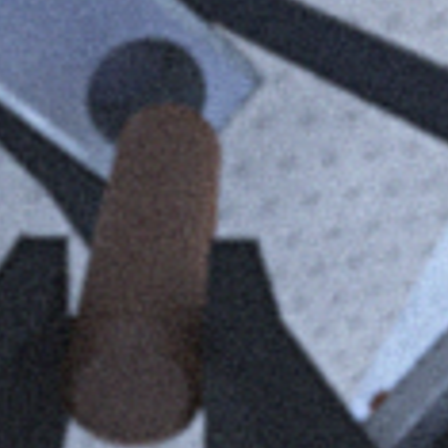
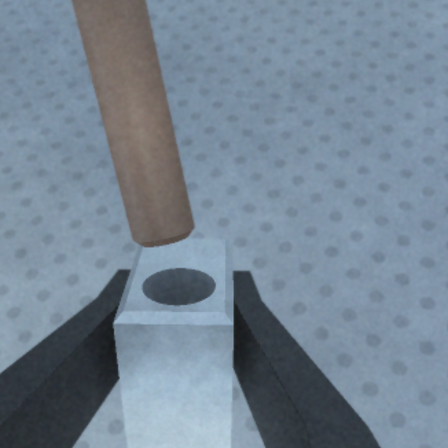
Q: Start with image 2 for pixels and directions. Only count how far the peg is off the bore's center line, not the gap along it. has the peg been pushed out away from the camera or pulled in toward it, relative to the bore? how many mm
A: pulled in toward the camera, 1.7 mm
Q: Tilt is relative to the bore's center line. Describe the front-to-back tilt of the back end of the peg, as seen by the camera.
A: Leaning away from the camera
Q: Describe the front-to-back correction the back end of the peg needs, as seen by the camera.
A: Leaning toward the camera
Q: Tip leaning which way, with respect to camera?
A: Toward the camera.
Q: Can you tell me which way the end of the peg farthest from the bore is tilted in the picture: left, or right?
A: Left
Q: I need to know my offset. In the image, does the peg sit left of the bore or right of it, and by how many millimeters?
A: Left of it, 2.4 mm
